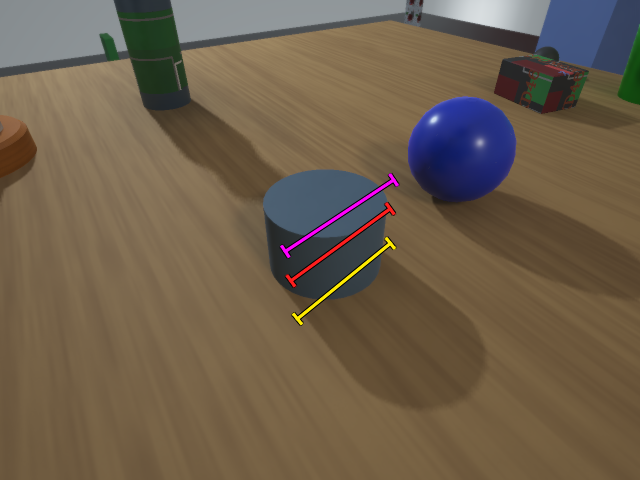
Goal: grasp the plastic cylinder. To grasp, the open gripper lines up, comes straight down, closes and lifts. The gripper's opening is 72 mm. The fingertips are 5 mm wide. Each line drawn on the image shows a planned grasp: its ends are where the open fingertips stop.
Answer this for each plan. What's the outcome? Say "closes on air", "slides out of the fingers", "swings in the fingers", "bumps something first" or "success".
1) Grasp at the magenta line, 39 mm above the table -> closes on air
